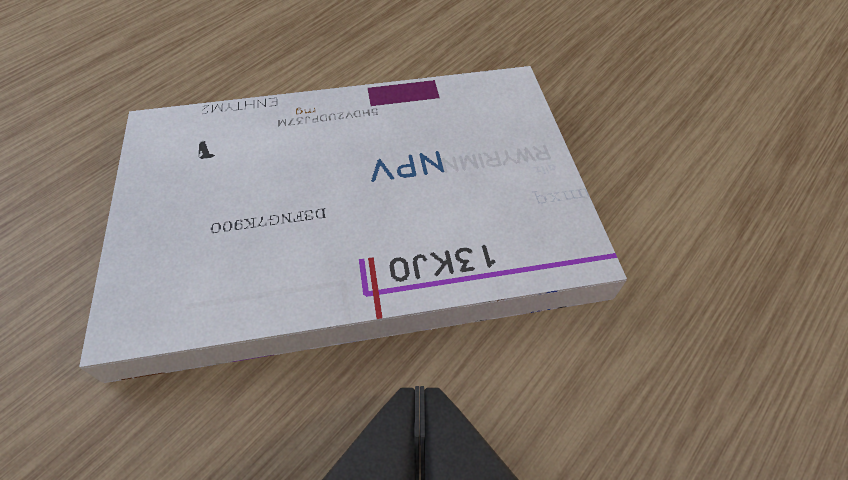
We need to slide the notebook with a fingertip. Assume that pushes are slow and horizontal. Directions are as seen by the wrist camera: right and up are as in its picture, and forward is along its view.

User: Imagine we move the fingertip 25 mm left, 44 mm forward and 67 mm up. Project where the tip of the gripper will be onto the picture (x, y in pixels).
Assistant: [348, 178]

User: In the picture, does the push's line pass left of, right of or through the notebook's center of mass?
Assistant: Through it

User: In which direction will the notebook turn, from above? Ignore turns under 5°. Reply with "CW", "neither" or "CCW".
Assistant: neither

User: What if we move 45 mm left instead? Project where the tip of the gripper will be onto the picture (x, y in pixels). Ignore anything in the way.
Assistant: [249, 410]

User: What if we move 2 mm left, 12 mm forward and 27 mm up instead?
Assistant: [414, 305]

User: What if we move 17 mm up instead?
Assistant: [421, 345]

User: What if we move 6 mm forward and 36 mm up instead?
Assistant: [419, 273]
